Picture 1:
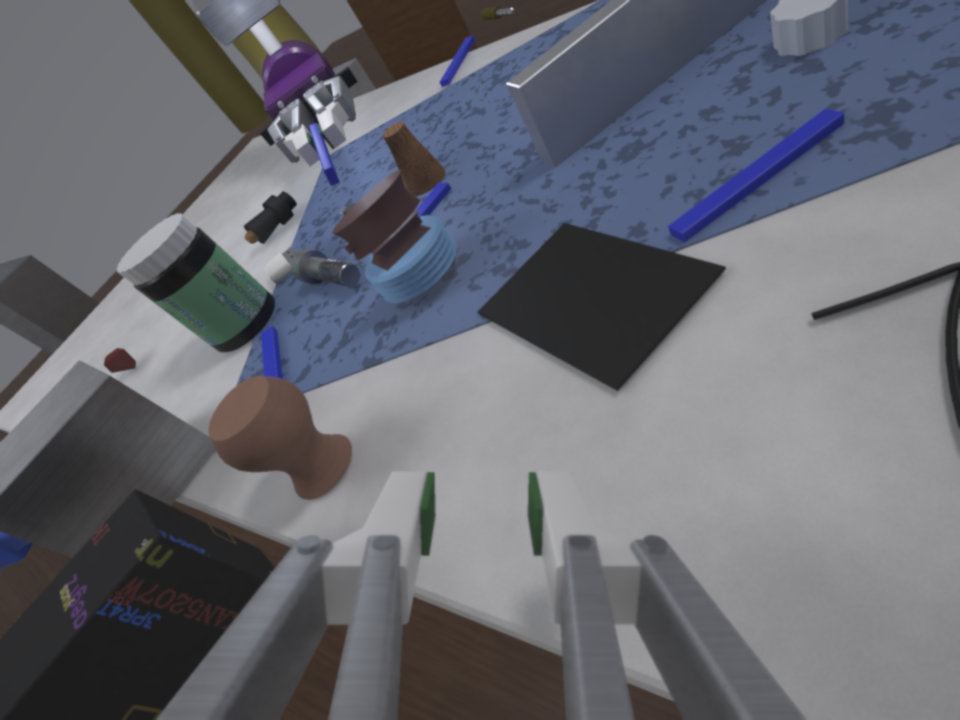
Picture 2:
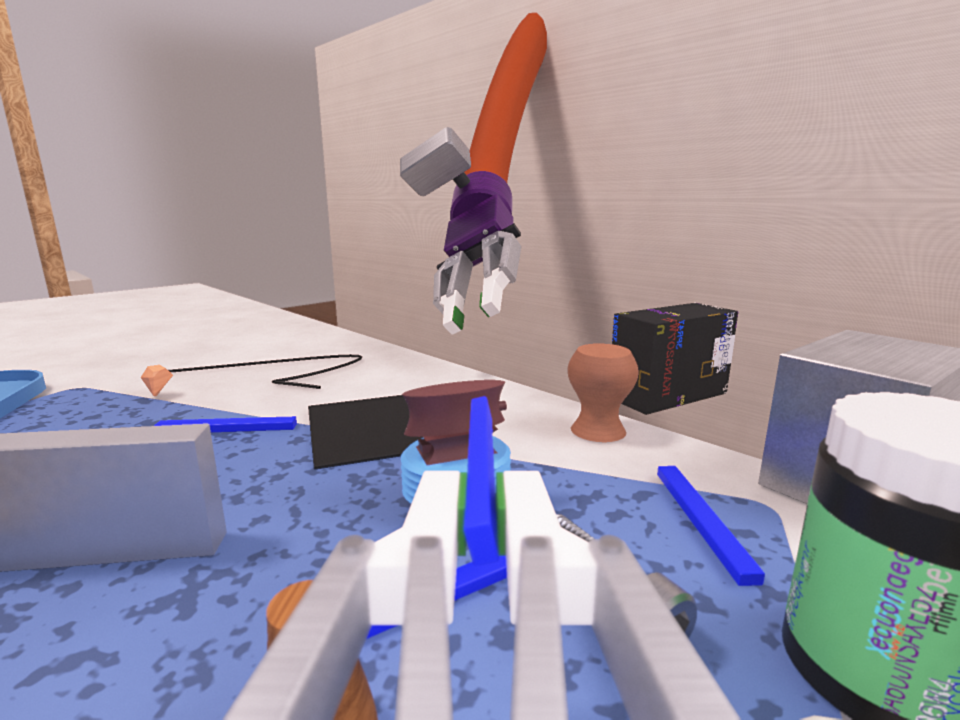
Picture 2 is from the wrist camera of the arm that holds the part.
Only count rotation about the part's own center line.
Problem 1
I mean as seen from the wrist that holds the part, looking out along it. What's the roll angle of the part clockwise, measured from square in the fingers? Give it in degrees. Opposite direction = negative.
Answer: -13
